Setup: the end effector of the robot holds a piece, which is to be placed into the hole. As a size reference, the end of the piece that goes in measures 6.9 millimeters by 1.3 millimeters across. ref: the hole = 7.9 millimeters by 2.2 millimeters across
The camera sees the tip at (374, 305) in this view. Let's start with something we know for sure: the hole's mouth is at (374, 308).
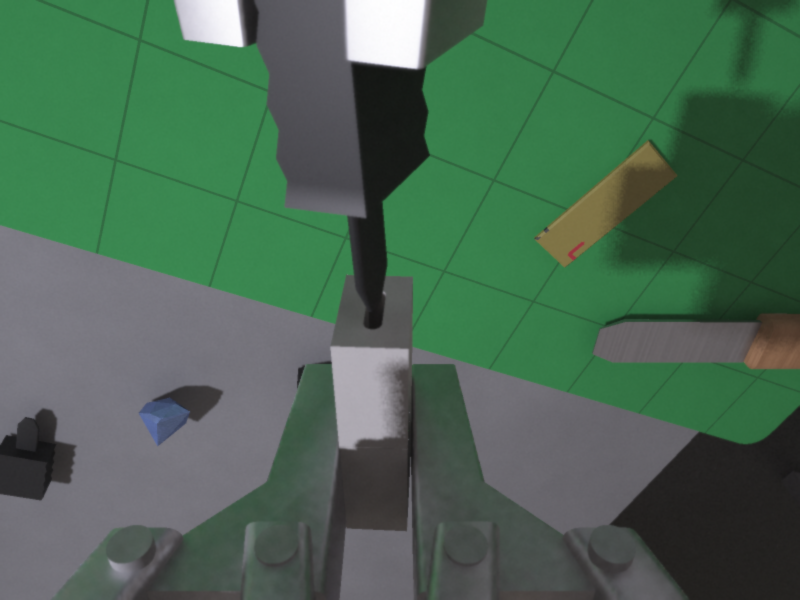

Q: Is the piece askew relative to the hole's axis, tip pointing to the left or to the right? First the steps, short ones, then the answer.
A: Tip at (374, 305)
20 mm back along its center line: (358, 136)
If it were straight, that would be at (369, 140)
The difference has a component of 11.2 px to the left
At about 10.18 px/mm, that's 11.2 / 10.18 = 1.1 mm
Its tail end leans asin(1.1 / 20) = 3° that way, so its tip points to the right
=> Right

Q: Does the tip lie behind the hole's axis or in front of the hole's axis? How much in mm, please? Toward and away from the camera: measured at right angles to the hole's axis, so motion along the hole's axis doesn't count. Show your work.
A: Tip at (374, 305), hole at (374, 308)
Gap along the axis ≈ 1.7 mm
Pushed straight in, it lands at (375, 316)
Its miss has a component of 7.8 px toward the viewer
Scale that way ≈ 5.09 px/mm
Offset = 7.8 / 5.09 = 1.5 mm
=> In front, 1.5 mm

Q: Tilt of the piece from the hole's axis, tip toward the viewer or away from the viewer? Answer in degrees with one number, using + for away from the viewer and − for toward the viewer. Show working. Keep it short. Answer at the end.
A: Tip at (374, 305)
20 mm back along its center line: (358, 136)
If it were straight, that would be at (369, 140)
The difference has a component of 5.1 px away from the viewer
At about 3.86 px/mm, that's 5.1 / 3.86 = 1.3 mm
Its tail end leans asin(1.3 / 20) = 4° that way, so its tip points toward the viewer
=> -4

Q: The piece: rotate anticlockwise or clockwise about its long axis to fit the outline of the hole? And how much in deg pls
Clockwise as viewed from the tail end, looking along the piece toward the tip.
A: Anticlockwise, 20 degrees

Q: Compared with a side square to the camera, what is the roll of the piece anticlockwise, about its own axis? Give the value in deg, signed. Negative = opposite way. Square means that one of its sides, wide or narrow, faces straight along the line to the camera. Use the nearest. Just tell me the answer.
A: -28

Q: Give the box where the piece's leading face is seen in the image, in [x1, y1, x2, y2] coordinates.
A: [368, 298, 381, 312]

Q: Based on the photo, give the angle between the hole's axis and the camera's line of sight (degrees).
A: 53 degrees

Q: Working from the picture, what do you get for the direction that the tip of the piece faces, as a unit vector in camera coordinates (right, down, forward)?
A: [0.06, 0.84, 0.54]

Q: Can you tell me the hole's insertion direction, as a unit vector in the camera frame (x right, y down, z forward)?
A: [0.00, 0.81, 0.59]

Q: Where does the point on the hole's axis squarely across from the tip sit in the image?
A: (374, 297)
